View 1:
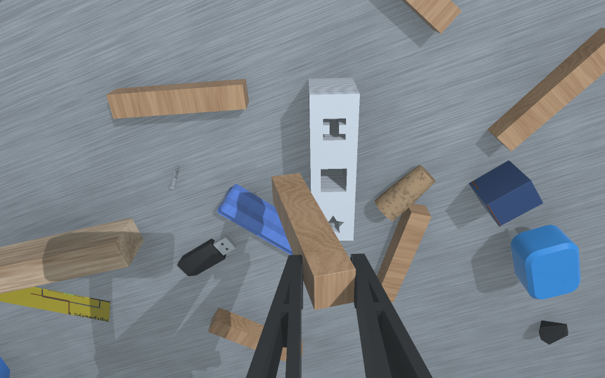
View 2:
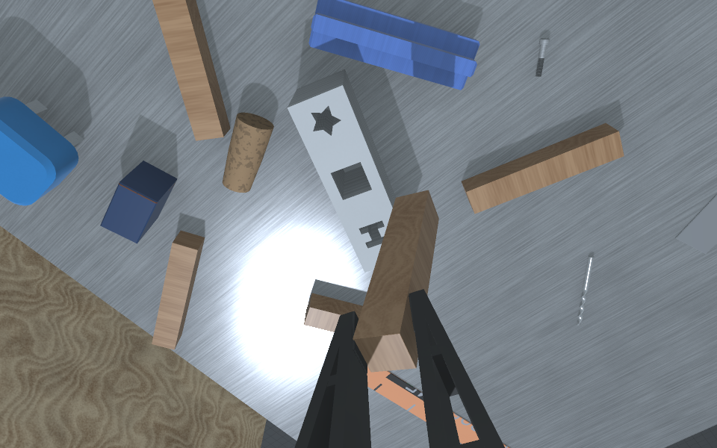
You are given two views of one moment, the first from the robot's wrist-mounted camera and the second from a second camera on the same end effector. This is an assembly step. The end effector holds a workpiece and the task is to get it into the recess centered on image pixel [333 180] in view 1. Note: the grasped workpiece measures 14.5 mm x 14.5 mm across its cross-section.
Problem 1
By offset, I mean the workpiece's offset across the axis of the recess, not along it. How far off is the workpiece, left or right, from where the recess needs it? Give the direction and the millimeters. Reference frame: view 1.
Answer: 26 mm left
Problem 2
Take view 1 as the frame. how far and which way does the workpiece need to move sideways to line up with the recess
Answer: 26 mm right
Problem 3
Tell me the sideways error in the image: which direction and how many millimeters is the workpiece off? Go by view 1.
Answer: Left, 26 mm
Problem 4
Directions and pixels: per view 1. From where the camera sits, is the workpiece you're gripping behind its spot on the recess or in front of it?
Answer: In front
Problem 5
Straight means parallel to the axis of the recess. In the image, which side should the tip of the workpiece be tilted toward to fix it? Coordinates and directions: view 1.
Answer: Right
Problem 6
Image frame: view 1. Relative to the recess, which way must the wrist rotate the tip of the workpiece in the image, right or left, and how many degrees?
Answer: Right, 14.0 degrees
